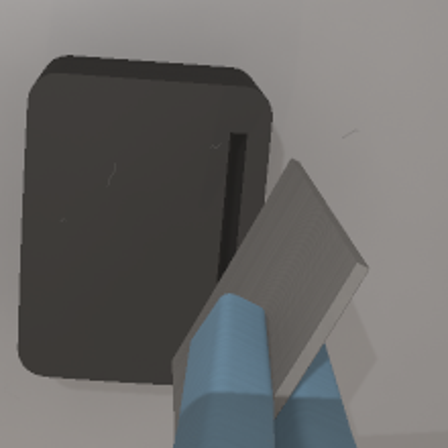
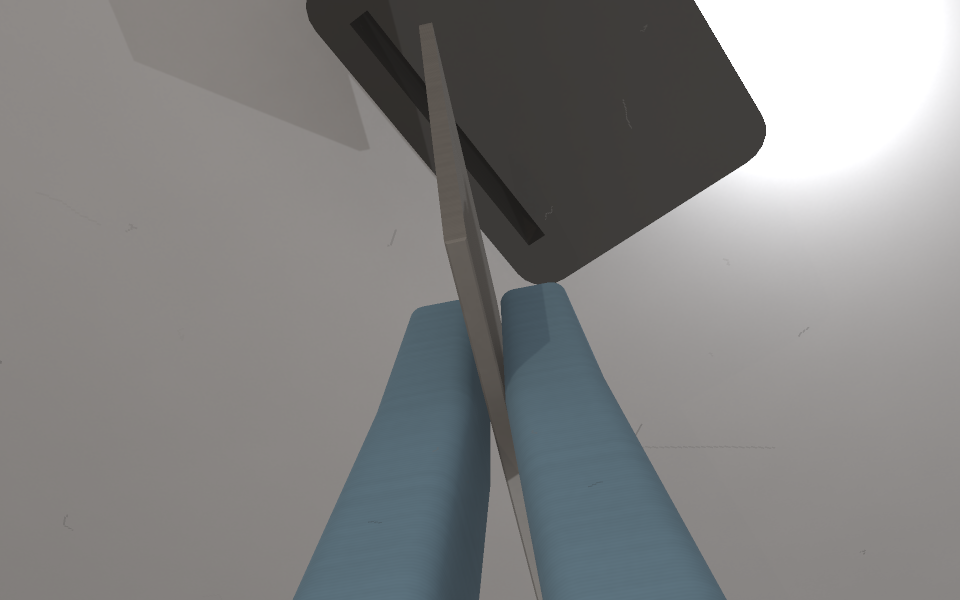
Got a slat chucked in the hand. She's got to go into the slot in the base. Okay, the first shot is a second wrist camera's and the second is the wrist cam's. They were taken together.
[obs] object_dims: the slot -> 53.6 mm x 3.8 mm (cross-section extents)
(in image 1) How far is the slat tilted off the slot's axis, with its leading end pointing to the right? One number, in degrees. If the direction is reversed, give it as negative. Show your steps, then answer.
Leading end at [234, 264]
20 mm back along its center line: [242, 296]
If it were straight, that would be at [244, 298]
The difference has a component of 1.7 px to the left
At about 5.18 px/mm, that's 1.7 / 5.18 = 0.3 mm
Its back end leans asin(0.3 / 20) = 1° that way, so its leading end points to the right
Answer: 1
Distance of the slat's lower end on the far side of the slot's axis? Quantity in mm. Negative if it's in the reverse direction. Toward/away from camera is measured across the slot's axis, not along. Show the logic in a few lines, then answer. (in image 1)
Image 1: leading end at [234, 264], slot at [228, 247]
Image 2: leading end at [461, 174], slot at [454, 136]
Let g be the gap along the axis, d the offset away from image 1's camera, and s the offset to the right in image 1
s ≈ 0.4 mm
In image 1 it looks 3.8 mm out along the axis: 0.33 g + 0.94 d = 3.8
In image 2 it looks 6.3 mm out along the axis: 0.38 g - 0.57 d + 0.73 s = 6.3
Solving: g = 14.3 mm, d = -1.0 mm
Answer: -1.0
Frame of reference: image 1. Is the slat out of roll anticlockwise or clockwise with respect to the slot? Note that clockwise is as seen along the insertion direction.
clockwise
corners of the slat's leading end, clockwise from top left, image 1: [290, 158], [299, 162], [180, 363], [172, 359]
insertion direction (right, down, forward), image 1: [-0.06, -0.11, 0.99]
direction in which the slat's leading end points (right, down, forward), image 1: [-0.04, -0.09, 0.99]
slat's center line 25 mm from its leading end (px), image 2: [473, 245]
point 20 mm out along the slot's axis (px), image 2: [458, 183]
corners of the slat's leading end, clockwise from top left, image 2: [418, 26], [432, 23], [496, 299], [485, 301]
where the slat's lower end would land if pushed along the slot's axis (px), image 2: [457, 141]
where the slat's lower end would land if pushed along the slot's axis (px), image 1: [228, 242]
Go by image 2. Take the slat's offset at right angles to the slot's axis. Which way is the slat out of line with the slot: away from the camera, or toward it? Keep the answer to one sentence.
It is out of line away from the camera.
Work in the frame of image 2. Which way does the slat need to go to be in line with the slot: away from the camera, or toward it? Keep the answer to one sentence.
It needs to go toward the camera.
